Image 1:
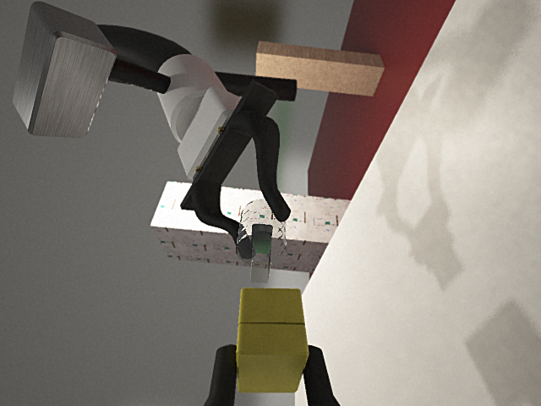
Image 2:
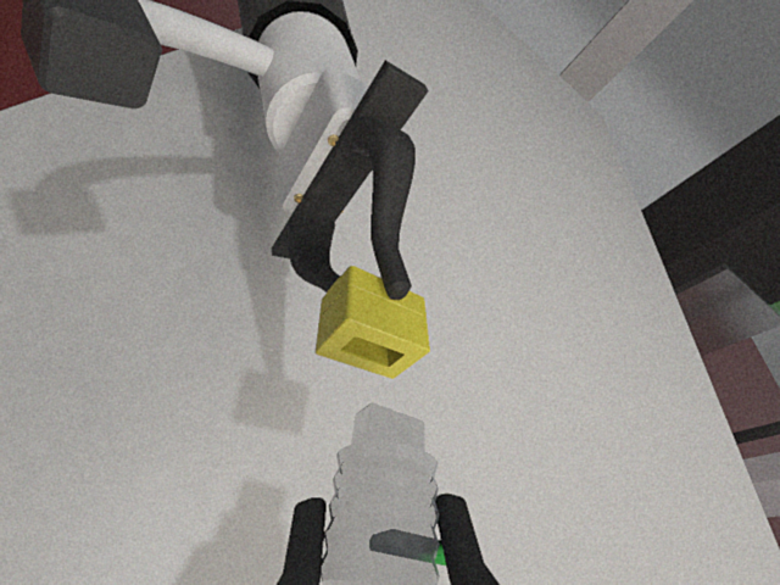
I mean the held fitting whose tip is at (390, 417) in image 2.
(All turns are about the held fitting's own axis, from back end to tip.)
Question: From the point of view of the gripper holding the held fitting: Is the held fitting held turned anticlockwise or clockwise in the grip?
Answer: Clockwise

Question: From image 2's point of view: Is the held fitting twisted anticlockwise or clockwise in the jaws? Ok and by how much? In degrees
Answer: 29° clockwise

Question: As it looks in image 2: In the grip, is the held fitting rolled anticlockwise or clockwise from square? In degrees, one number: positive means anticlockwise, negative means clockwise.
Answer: -29

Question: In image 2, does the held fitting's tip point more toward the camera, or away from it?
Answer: Away
